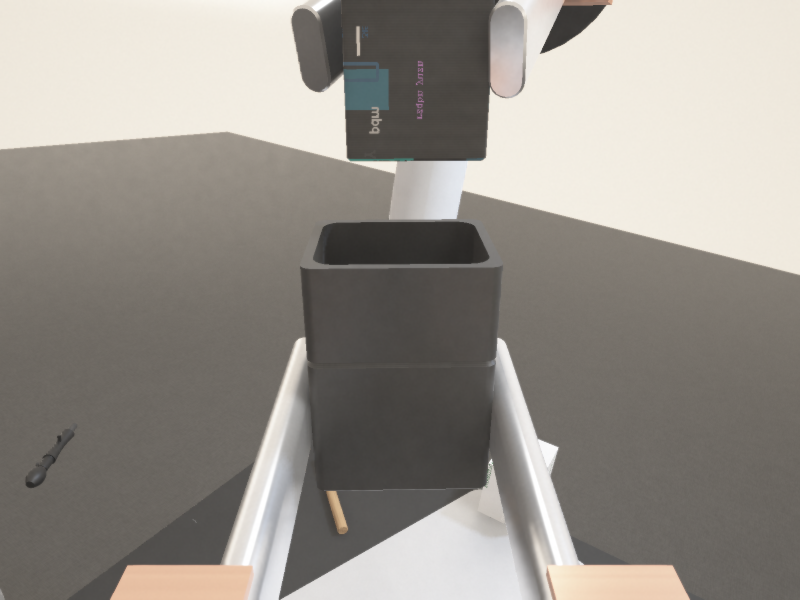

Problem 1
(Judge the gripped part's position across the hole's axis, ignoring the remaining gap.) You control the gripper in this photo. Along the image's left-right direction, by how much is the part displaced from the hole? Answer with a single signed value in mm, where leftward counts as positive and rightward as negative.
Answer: -2.8 mm
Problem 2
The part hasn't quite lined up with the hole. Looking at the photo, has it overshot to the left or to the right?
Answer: It has overshot to the right.
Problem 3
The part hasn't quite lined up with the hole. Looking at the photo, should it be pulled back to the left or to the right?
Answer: It should be pulled back to the left.
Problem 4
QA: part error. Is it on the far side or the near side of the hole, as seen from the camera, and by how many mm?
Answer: Far side, 11.3 mm
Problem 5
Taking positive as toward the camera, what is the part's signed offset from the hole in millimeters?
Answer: -11.3 mm
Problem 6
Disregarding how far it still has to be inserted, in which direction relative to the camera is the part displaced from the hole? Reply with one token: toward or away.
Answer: away
